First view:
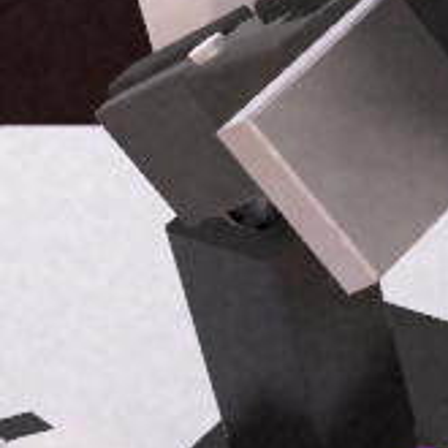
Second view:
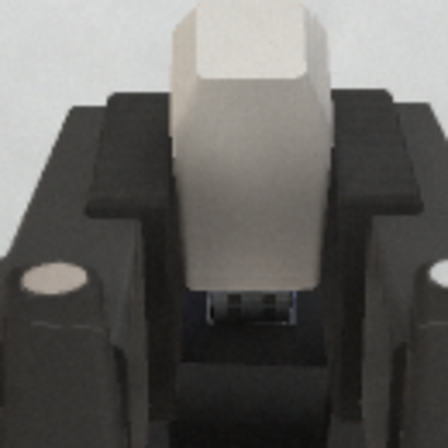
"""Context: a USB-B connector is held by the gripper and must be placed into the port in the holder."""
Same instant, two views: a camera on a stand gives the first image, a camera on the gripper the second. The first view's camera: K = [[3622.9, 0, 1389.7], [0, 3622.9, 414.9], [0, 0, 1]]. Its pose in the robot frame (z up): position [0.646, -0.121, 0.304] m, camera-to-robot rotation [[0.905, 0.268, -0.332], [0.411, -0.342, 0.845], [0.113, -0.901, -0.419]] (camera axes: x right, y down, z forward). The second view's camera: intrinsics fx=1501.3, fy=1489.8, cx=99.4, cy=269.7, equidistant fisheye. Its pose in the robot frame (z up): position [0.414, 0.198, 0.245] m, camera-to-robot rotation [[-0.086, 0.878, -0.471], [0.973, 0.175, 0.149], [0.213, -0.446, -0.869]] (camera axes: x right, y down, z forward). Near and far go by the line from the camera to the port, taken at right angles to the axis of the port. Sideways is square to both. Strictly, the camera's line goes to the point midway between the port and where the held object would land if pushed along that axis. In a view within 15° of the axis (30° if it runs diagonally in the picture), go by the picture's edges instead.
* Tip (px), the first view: [266, 201]
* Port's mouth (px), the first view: [261, 206]
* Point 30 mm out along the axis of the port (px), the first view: [210, 21]
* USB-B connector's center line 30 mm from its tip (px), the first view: [215, 15]
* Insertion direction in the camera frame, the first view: [0.01, 0.76, 0.65]
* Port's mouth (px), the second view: [252, 288]
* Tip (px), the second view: [251, 292]
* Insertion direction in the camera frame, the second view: [0.08, 0.48, 0.87]
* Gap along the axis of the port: 1.4 mm
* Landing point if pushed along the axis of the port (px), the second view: [251, 298]
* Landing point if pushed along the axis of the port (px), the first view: [268, 209]
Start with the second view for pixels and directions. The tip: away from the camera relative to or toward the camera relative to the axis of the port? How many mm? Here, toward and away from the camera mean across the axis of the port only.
Toward, 1.3 mm
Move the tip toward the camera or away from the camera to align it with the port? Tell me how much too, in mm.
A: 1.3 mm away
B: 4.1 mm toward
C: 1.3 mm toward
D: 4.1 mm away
A
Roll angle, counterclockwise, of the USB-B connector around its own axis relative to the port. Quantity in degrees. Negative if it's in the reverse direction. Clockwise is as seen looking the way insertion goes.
3
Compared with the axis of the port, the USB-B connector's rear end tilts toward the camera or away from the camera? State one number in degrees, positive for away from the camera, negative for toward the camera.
0
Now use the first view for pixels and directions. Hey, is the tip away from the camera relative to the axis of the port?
No
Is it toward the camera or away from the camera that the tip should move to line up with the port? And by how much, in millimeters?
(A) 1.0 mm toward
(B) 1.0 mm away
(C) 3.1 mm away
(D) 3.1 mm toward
B
